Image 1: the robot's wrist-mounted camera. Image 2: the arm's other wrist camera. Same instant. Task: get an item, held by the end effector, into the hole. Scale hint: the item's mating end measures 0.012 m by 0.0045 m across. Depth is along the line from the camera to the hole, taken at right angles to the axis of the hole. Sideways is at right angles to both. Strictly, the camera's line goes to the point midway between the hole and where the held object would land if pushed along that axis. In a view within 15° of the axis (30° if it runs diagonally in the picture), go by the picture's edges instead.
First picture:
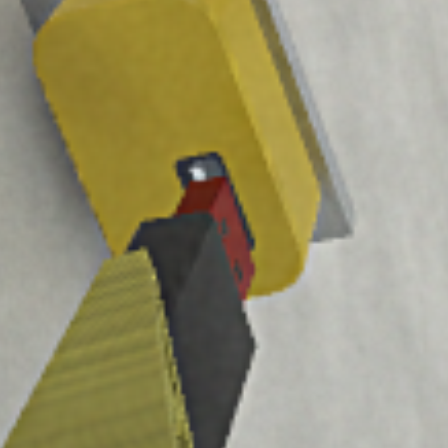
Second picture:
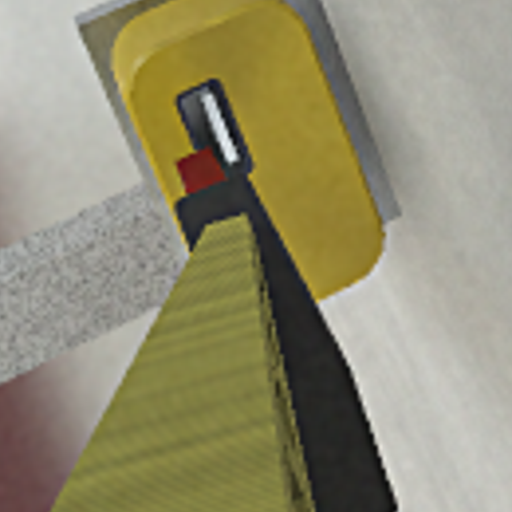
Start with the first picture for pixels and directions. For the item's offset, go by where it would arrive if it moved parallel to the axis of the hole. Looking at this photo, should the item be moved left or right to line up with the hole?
It should be moved left.
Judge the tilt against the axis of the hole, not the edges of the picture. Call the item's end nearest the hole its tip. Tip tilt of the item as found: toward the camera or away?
As found, the tip is tilted 3° away from the camera.
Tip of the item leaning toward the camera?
No
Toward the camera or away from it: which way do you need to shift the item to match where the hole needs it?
Away
